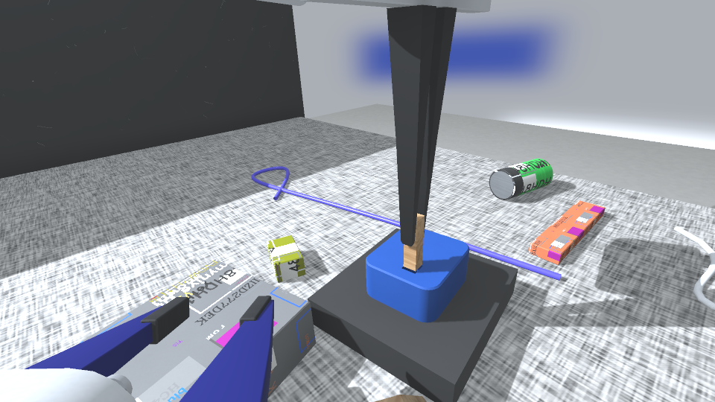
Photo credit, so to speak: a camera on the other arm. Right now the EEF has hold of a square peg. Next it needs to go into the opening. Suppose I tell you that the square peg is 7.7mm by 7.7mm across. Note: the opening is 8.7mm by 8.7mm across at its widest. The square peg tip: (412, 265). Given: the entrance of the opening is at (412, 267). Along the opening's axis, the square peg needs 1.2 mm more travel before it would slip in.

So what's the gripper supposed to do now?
It's lined up and straight, so slide it straight in.
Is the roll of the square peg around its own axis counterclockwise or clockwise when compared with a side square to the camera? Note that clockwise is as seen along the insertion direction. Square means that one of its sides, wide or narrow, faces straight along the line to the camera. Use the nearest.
clockwise
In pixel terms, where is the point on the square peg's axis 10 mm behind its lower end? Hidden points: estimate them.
(413, 250)
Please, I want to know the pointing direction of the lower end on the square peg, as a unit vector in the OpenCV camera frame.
[0.04, 0.90, 0.44]
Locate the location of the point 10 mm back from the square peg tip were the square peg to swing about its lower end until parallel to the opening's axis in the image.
(413, 250)
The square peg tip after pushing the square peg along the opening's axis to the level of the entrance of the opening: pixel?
(412, 267)
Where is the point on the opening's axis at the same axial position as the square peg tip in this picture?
(412, 265)
